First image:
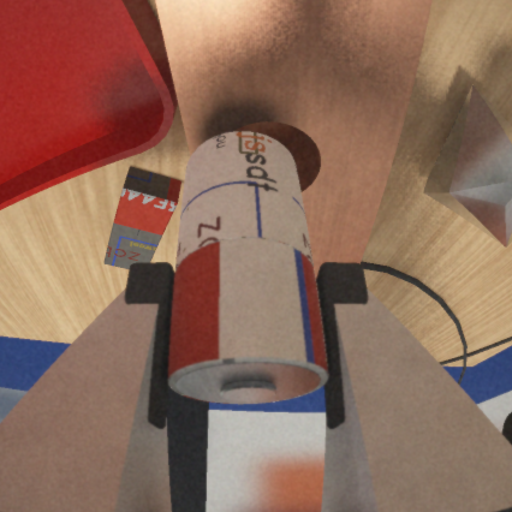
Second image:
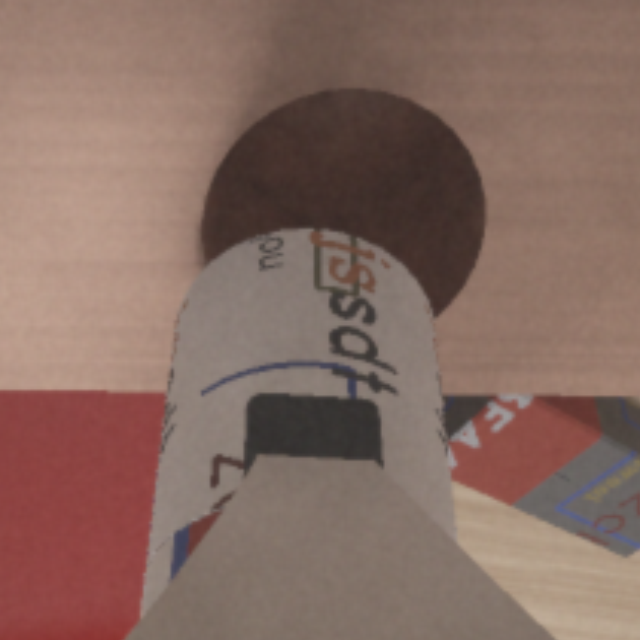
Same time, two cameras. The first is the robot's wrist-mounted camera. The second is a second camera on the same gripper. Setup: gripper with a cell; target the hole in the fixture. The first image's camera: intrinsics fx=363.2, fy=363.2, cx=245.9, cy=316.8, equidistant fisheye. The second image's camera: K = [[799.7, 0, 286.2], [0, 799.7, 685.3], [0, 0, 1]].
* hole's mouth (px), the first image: (267, 165)
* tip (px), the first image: (241, 175)
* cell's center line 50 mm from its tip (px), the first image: (248, 387)
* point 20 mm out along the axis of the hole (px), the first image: (270, 223)
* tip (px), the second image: (304, 352)
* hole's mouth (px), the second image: (342, 243)
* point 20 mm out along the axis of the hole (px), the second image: (349, 396)
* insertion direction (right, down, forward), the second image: [0.00, -0.90, 0.43]
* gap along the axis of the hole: 7.5 mm
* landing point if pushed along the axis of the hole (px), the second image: (303, 299)
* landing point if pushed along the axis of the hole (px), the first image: (241, 155)

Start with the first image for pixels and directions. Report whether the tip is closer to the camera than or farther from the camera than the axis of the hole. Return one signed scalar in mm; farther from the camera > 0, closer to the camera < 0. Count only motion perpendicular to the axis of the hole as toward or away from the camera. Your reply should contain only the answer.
-3.3

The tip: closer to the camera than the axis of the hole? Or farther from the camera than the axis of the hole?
closer

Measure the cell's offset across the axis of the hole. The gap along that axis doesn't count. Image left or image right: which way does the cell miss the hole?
Image left

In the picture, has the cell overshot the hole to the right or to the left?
It has overshot to the left.

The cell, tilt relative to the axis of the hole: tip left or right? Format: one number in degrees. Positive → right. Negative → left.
-2

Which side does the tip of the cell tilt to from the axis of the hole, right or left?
left

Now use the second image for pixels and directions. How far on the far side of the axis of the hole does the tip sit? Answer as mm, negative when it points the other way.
6.1

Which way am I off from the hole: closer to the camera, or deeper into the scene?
Deeper into the scene.
